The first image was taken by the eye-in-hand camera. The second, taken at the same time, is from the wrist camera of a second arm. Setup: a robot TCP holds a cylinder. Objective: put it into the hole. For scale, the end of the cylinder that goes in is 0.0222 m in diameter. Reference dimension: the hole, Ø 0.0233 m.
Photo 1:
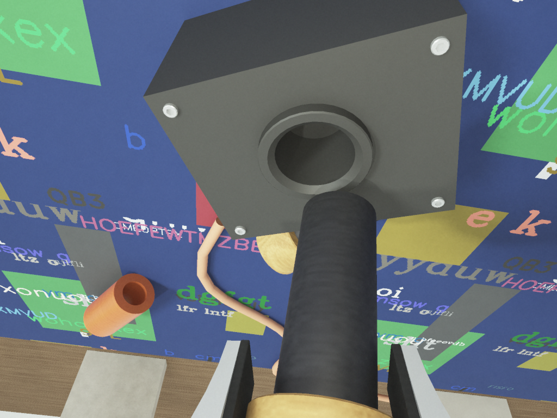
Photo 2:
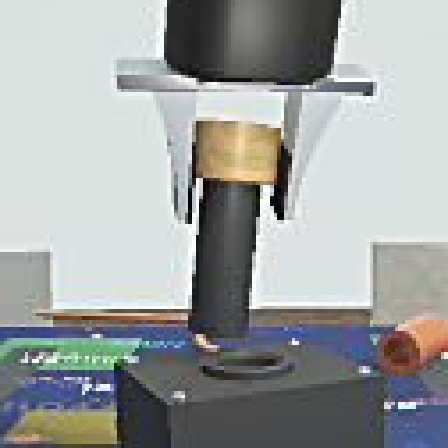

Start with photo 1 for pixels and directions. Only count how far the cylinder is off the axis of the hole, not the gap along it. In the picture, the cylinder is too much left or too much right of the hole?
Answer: Too much right
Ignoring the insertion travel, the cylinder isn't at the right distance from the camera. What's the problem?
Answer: It's too far from the camera.
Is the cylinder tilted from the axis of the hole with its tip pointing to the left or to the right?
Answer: Right
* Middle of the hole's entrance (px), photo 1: [314, 161]
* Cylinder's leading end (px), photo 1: [338, 216]
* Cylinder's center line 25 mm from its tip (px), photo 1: [333, 288]
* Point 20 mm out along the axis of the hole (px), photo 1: [314, 213]
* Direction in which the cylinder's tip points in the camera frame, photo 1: [0.16, -0.74, 0.66]
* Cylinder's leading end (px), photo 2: [217, 331]
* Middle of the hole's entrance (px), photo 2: [246, 359]
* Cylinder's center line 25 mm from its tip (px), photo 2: [223, 265]
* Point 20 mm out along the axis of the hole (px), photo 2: [245, 303]
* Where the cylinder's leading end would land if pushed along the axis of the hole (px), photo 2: [218, 350]
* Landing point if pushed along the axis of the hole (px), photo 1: [337, 199]
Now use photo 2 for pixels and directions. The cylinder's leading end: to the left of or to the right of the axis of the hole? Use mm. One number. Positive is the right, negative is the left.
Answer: -10.3
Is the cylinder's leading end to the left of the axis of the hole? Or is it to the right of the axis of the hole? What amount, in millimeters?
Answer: 10.3 mm left
